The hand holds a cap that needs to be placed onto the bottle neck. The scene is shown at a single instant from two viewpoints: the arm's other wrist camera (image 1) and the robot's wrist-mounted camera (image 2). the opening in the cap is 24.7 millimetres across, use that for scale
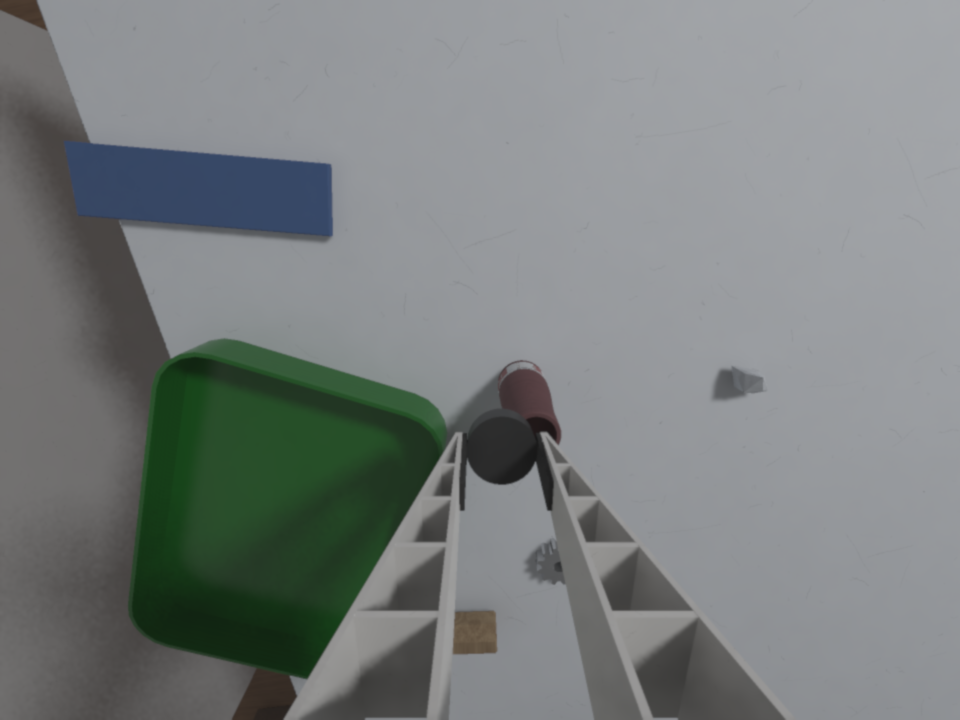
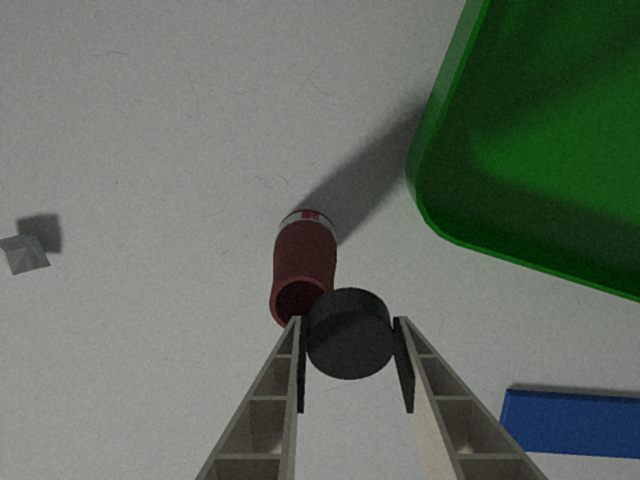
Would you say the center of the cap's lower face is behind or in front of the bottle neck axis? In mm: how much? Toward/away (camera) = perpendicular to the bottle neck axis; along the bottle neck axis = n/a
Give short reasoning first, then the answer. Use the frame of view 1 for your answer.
View 1: leading end at [500, 440], bottle neck at [535, 436]
View 2: leading end at [348, 321], bottle neck at [301, 305]
Let g be the gap along the axis, d the offset away from view 1's camera, and s the offset to the right in view 1
s ≈ -16.0 mm
In view 1 it looks -1.9 mm out along the axis: 0.47 g + 0.88 d + 0.07 s = -1.9
In view 2 it looks 4.5 mm out along the axis: 0.45 g - 0.86 d + 0.24 s = 4.5
Solving: g = 8.3 mm, d = -5.3 mm
Answer: in front, 5.3 mm
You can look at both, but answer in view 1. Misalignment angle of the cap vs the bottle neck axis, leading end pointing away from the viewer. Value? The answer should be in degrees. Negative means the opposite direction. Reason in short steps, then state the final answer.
If it were straight, the cap would be seen about 28° from end-on
It's seen about 18° from end-on
Its back end leans 28 - 18 = 10° toward the viewer, so its leading end points away from the viewer
Answer: 10
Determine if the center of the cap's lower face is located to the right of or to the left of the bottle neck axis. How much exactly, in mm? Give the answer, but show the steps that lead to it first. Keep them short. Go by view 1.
Leading end at [500, 440], bottle neck at [535, 436]
Gap along the axis ≈ 8.3 mm
Pushed straight on, it lands at [499, 432]
Its miss has a component of 34.8 px to the left
Scale that way ≈ 2.18 px/mm
Offset = 34.8 / 2.18 = 16.0 mm
Answer: left, 16.0 mm
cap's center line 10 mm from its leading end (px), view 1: [501, 448]
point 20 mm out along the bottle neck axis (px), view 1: [541, 458]
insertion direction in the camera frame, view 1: [0.00, -0.31, 0.95]
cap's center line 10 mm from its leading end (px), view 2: [349, 339]
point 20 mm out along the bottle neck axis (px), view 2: [299, 332]
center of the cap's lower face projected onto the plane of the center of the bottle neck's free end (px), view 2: [347, 310]
